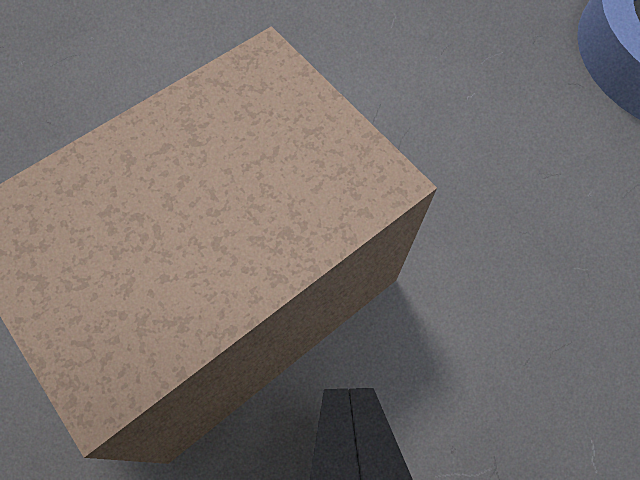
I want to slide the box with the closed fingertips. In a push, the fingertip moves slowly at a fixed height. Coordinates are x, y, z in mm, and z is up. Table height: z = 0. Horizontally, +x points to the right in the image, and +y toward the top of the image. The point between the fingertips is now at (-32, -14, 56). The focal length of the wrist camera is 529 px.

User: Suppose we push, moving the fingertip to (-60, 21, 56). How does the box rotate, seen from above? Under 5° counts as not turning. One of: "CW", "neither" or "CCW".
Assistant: neither

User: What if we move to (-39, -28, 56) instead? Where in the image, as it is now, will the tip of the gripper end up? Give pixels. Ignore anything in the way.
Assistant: (320, 463)

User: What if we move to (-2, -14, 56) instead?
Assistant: (463, 404)

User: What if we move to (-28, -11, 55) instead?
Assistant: (363, 391)
